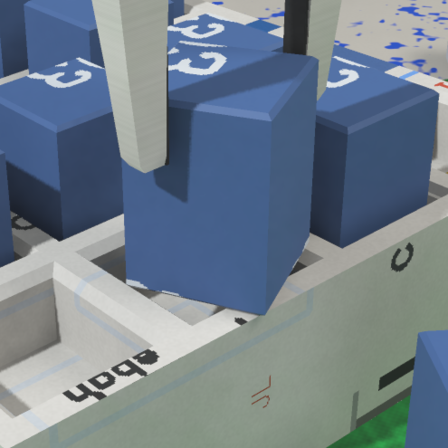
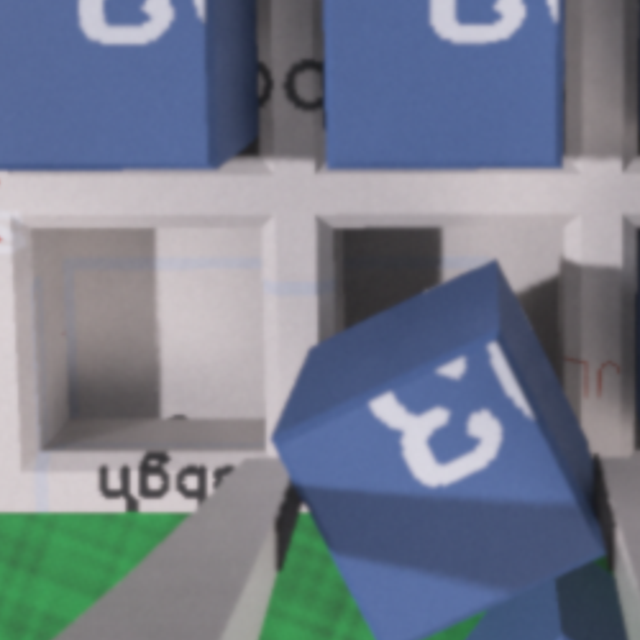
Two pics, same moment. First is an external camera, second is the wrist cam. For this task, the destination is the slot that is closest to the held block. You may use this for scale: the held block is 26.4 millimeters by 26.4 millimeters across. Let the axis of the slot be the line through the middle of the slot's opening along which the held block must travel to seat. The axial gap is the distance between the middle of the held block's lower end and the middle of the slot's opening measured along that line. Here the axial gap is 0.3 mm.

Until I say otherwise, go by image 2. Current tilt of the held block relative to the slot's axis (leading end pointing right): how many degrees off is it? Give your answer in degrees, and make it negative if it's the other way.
0
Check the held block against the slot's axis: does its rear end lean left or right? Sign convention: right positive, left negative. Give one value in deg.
0
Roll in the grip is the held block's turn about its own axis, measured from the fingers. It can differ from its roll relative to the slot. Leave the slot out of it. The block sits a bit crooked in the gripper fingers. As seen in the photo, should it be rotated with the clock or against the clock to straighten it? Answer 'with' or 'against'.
with
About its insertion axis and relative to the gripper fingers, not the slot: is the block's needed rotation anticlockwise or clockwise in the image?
clockwise
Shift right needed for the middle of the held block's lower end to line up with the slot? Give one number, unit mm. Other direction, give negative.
0
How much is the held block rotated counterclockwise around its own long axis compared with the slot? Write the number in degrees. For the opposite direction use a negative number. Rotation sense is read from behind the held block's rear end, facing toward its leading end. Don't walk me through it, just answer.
26
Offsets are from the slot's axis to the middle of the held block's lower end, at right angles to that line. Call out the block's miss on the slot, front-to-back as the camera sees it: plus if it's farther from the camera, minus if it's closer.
+6 mm
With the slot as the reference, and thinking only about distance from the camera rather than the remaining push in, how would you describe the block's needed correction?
Closer to the camera
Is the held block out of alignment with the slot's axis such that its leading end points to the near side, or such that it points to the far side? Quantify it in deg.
0 degrees
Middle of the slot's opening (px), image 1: [196, 254]
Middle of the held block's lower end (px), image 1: [219, 266]
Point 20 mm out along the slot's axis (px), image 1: [197, 162]
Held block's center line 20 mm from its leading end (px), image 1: [220, 173]
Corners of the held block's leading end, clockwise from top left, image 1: [182, 223], [302, 246], [261, 315], [133, 286]
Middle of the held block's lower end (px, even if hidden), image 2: [449, 391]
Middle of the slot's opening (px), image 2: [449, 344]
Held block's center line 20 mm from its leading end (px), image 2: [445, 440]
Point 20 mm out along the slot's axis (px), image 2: [446, 387]
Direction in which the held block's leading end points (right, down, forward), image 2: [0.02, -0.13, 0.99]
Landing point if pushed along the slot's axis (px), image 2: [449, 391]
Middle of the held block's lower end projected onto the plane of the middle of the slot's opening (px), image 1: [219, 267]
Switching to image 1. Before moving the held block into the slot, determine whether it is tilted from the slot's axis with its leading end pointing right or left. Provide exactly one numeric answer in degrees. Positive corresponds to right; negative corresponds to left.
0
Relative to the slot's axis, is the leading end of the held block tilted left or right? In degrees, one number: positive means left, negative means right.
0
